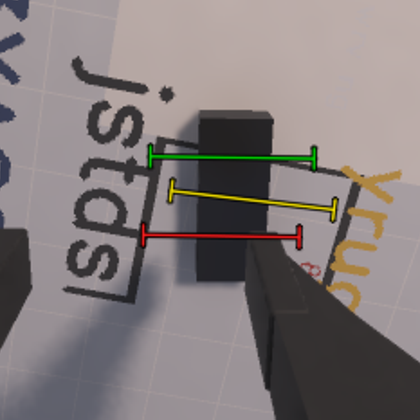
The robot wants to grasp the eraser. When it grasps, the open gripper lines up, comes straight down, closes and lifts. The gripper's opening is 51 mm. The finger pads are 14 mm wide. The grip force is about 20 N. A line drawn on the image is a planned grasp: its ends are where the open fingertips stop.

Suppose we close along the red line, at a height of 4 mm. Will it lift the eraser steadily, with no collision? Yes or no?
Yes
